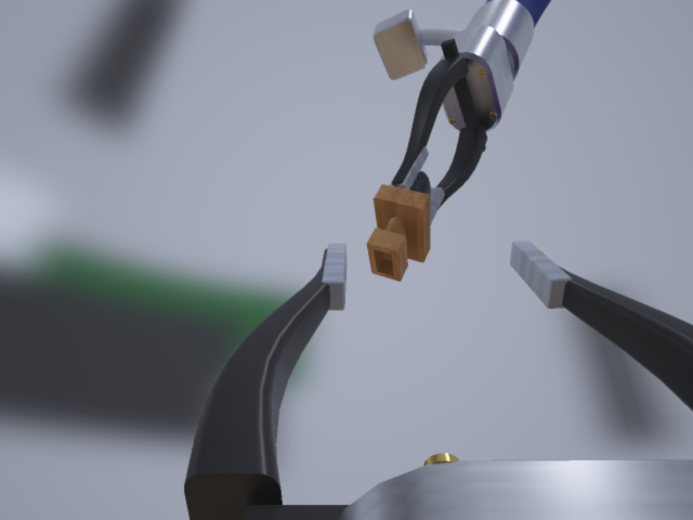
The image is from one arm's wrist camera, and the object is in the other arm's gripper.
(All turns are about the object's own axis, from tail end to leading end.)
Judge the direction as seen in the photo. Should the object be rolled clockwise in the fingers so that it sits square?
No
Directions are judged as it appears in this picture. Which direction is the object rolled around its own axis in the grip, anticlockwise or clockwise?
Clockwise
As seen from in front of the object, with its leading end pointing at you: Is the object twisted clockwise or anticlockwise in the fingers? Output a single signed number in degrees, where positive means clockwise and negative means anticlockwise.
19
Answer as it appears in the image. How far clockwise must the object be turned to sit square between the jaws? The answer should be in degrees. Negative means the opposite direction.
-19
